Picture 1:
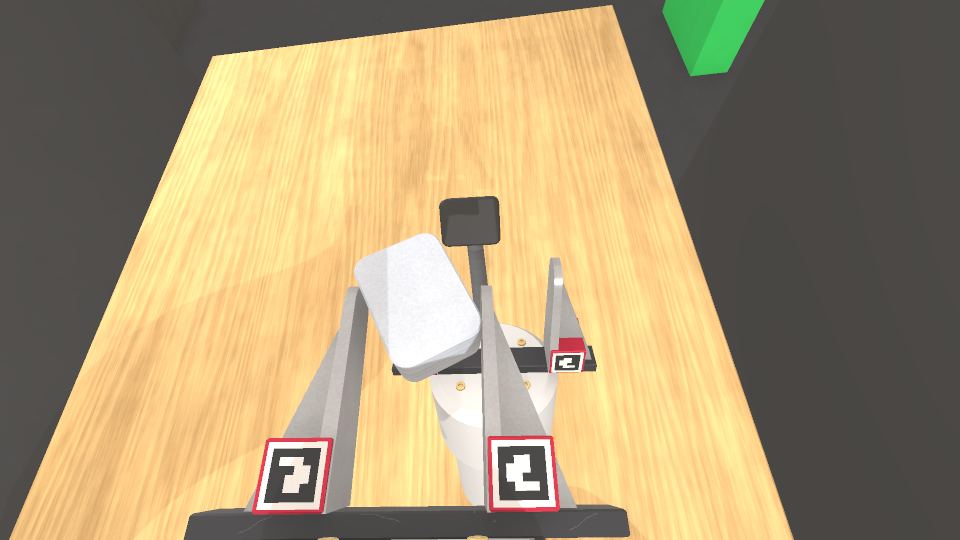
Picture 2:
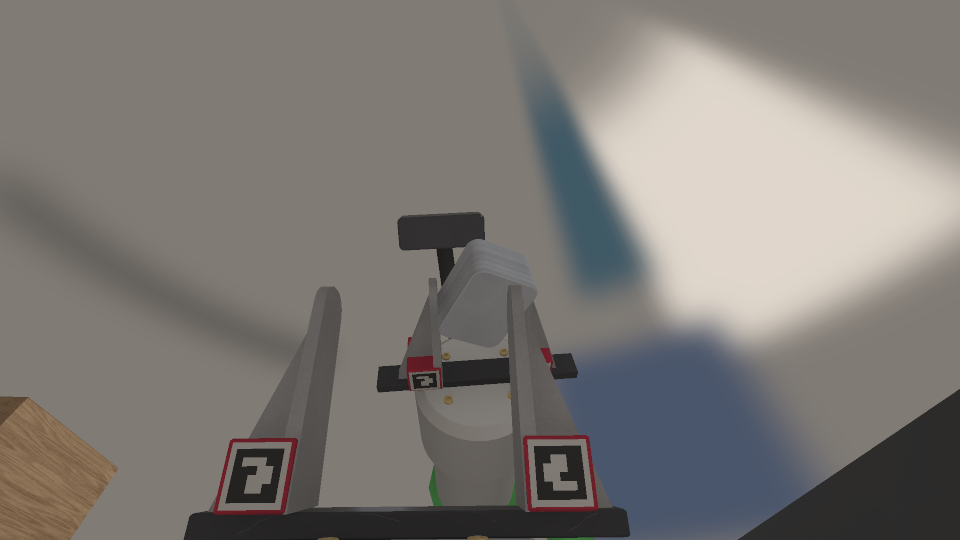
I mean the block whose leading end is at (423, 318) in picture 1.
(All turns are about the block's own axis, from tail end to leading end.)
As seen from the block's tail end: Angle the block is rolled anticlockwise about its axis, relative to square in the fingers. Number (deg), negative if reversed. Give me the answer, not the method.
27
